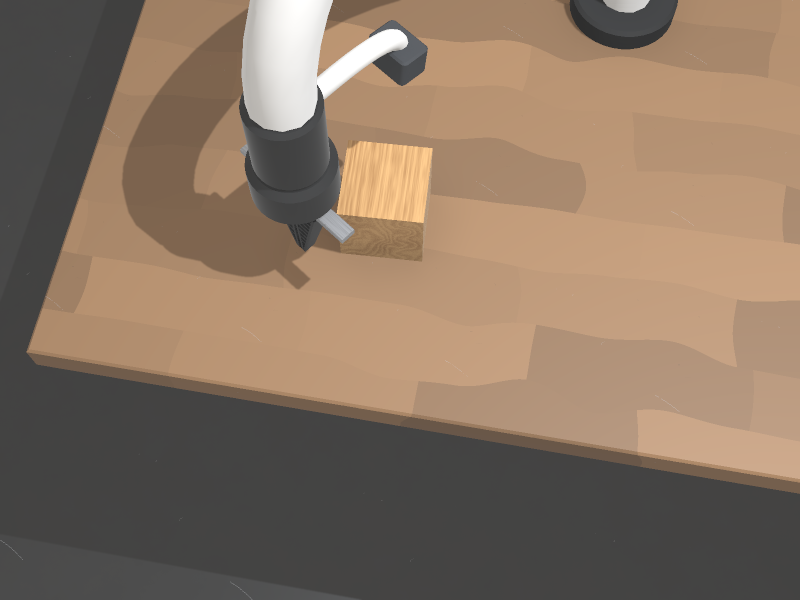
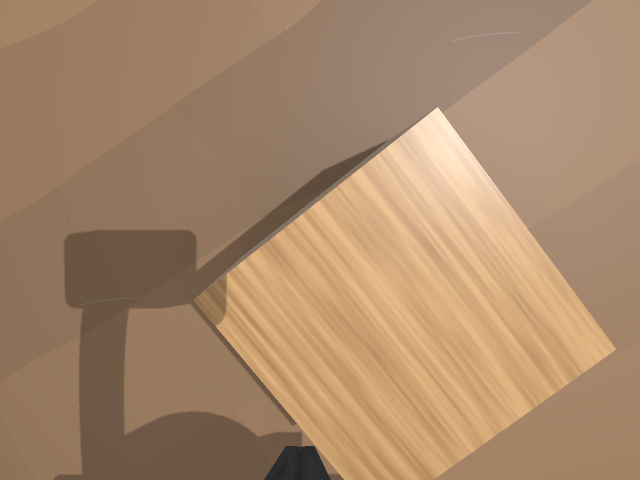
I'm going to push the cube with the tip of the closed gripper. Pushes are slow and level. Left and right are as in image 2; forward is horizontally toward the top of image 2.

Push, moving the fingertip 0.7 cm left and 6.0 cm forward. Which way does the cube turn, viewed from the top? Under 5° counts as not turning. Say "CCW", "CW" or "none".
CW
